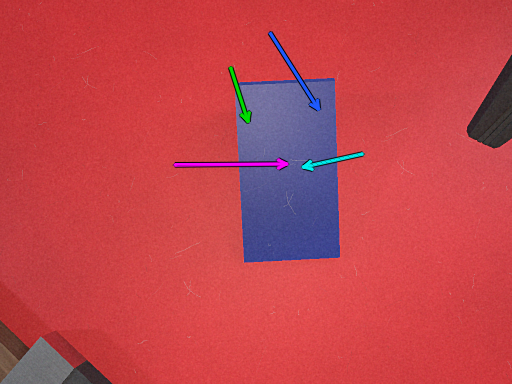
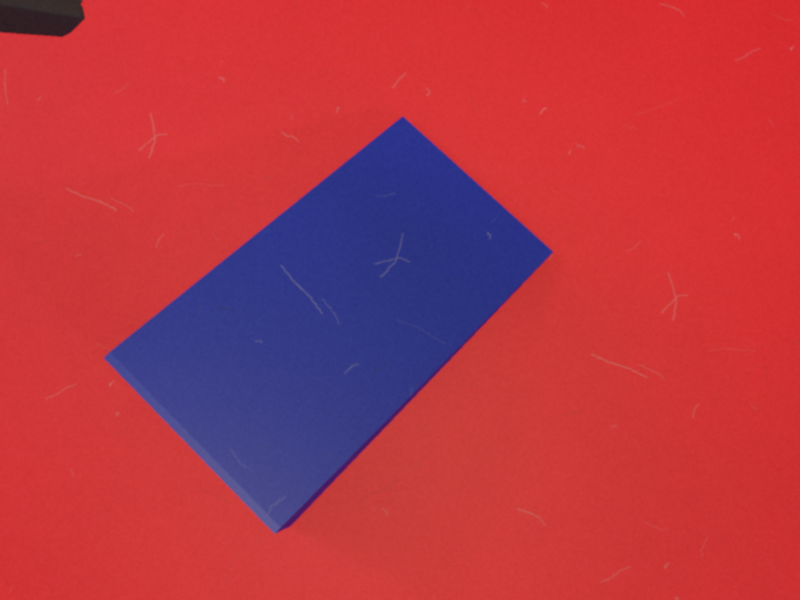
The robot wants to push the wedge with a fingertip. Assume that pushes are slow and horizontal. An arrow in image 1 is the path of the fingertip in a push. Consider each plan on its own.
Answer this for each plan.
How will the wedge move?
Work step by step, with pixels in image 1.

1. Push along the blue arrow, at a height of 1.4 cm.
Center of mass: (285, 152)
Path: (270, 33) to (318, 108)
Looking along the push, its line passes 3.2 cm left of the center of mass.
Pushing on the left turns it clockwise.
Answer: It slides, and turns clockwise by about 15° (seen from above).

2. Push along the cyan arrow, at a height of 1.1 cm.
Center of mass: (285, 152)
Path: (362, 153) to (303, 167)
Looking along the push, its line passes 1.2 cm left of the center of mass.
Pushing on the left turns it clockwise.
Answer: It slides, and turns clockwise by about 15° (seen from above).
